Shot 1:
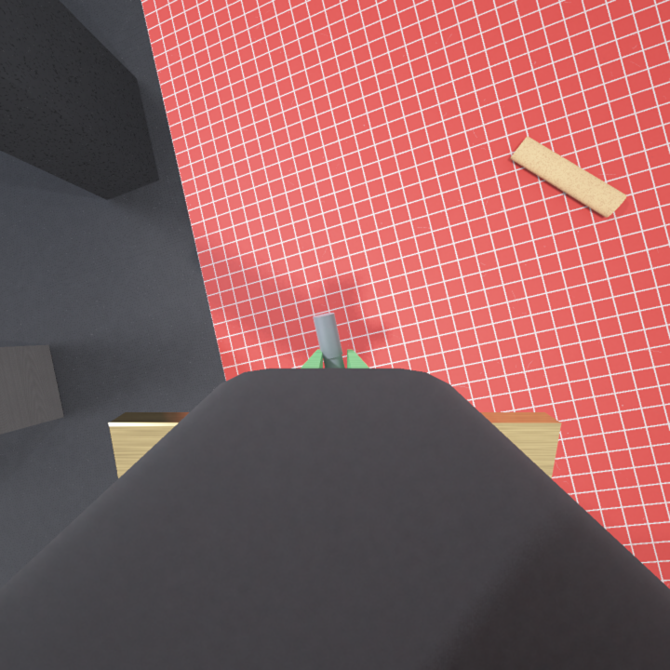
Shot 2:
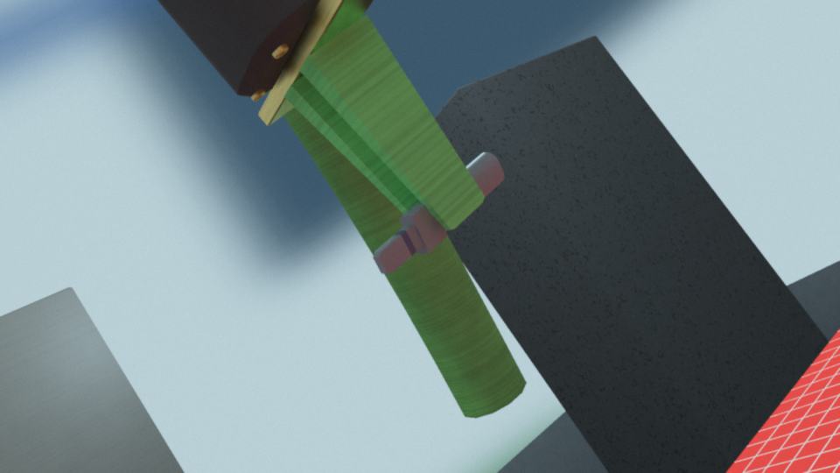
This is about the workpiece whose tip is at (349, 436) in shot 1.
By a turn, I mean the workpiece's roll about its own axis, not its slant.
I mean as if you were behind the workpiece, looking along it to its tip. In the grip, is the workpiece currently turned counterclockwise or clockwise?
counterclockwise
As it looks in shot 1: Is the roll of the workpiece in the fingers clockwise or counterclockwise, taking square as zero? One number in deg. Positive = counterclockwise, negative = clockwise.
+18
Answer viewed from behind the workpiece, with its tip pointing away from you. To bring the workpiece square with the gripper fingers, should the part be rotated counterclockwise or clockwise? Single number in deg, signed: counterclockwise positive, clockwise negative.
-18
